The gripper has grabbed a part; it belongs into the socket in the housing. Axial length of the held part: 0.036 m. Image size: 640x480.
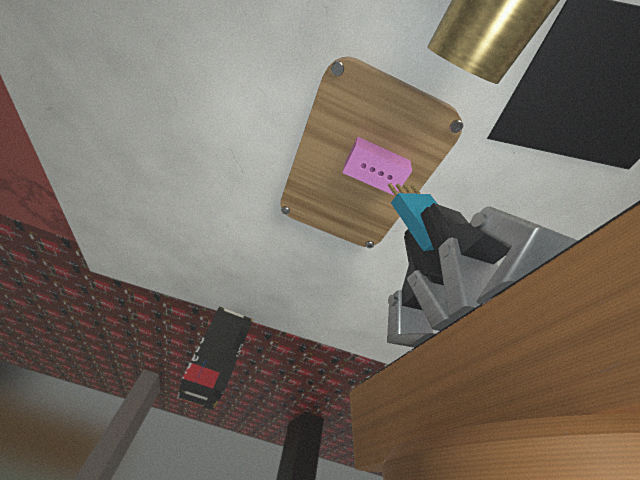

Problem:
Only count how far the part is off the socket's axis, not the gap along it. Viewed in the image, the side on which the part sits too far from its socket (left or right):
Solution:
Right
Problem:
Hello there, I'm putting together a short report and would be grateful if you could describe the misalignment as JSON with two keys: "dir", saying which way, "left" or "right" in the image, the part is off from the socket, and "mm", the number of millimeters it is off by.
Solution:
{"dir": "right", "mm": 11.8}
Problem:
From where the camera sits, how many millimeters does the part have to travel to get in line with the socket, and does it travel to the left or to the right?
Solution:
11.8 mm, to the left
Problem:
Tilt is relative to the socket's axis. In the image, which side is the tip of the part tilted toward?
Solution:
Left
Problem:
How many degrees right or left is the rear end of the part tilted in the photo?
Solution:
27.1° right.
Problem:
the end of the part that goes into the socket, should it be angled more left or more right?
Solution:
right
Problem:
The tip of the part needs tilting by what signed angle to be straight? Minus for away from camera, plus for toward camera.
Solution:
-21.9°
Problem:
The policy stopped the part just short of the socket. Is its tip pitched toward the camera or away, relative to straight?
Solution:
Its tip is pitched toward the camera.
